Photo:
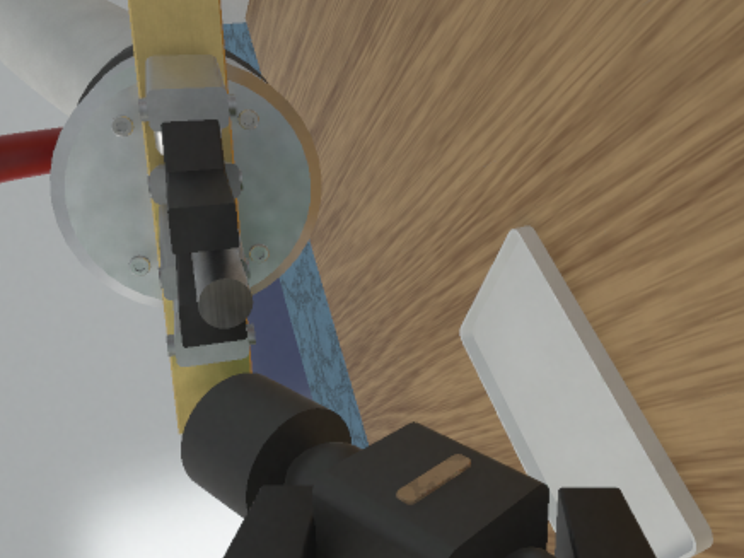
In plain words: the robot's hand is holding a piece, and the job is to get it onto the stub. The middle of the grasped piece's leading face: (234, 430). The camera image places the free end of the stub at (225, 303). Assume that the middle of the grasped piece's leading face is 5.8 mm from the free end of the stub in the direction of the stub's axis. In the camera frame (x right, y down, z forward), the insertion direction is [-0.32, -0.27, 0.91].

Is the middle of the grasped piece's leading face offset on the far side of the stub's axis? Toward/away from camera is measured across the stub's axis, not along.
yes

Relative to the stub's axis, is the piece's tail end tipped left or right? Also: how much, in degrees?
29° right

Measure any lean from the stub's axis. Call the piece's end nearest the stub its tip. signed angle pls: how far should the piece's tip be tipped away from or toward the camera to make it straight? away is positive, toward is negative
+3°

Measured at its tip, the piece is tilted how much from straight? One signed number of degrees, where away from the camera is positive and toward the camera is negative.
-3°
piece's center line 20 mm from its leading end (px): (319, 483)
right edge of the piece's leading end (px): (283, 402)
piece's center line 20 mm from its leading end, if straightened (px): (248, 507)
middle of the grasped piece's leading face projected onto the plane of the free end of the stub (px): (231, 412)
